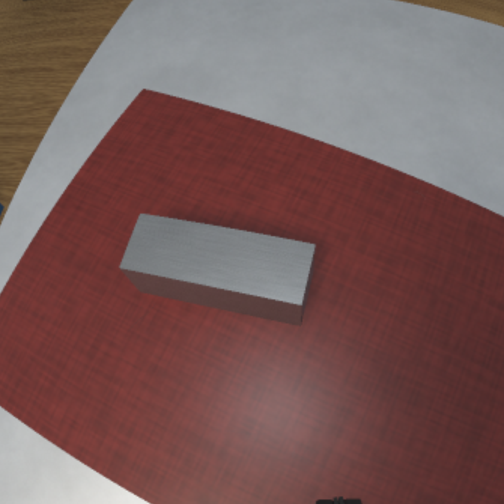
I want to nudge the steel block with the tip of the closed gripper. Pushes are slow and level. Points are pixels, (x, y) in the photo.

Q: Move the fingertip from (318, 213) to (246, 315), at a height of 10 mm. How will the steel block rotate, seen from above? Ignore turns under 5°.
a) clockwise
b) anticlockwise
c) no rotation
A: a
